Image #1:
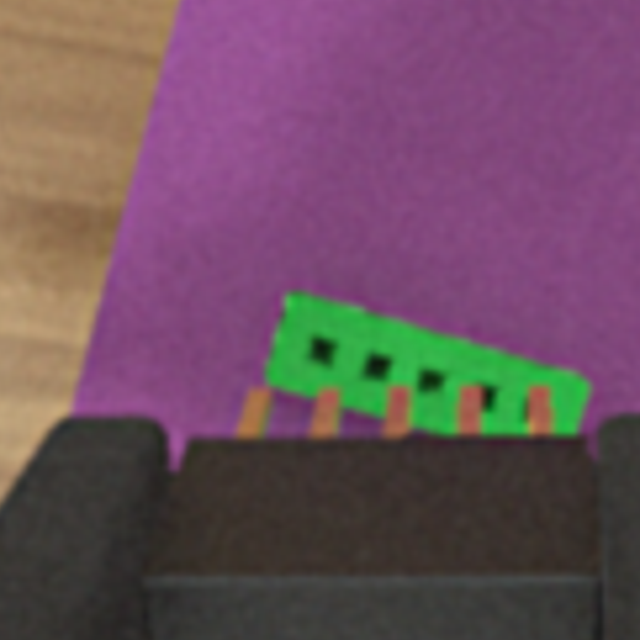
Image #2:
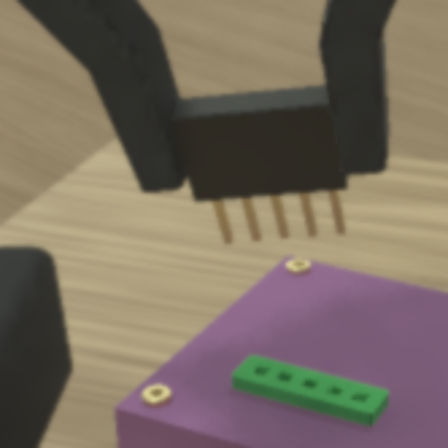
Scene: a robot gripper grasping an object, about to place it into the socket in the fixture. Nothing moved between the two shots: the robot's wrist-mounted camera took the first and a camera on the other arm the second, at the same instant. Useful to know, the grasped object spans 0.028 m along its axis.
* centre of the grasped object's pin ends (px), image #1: (400,396)
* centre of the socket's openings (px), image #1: (431,383)
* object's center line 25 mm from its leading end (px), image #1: (377,589)
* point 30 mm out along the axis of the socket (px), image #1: (480,473)
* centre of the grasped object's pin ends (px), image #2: (285,236)
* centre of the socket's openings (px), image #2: (309,383)
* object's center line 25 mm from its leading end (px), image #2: (256,118)
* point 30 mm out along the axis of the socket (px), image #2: (312,237)
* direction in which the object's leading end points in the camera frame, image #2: [0.13, 0.73, 0.67]
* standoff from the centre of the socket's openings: 27.3 mm
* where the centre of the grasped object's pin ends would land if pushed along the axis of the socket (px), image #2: (284,365)
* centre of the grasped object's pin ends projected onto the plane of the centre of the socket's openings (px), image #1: (370,327)
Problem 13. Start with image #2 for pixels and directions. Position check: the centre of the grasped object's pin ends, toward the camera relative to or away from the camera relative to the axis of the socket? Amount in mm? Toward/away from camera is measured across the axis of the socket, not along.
away, 6.0 mm
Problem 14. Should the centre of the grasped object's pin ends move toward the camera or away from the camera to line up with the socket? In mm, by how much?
toward, 6.0 mm
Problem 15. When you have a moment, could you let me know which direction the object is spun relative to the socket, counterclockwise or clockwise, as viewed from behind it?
Counterclockwise
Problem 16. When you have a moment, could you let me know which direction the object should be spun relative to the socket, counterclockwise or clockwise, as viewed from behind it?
Clockwise
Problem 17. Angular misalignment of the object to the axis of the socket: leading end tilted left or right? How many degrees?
right, 11°
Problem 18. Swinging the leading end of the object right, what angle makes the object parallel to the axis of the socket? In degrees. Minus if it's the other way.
-11
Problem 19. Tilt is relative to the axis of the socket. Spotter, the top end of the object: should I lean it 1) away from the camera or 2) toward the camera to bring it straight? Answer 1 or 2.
1
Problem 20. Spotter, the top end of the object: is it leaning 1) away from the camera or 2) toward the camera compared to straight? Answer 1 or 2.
2
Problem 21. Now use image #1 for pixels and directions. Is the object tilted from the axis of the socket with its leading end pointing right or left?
right
